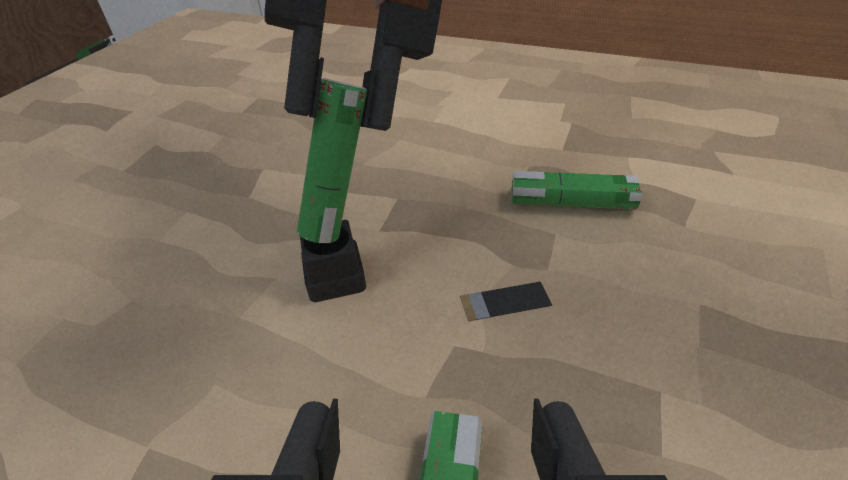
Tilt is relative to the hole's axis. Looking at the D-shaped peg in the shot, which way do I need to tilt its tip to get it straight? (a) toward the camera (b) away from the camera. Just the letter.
b

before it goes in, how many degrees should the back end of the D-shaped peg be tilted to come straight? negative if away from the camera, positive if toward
+13°

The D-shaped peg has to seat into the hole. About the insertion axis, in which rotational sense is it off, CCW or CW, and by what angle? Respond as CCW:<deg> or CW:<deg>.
CW:10

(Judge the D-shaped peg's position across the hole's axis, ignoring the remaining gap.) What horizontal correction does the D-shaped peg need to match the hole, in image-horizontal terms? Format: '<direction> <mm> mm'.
right 3 mm

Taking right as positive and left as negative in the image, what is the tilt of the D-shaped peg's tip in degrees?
-21°
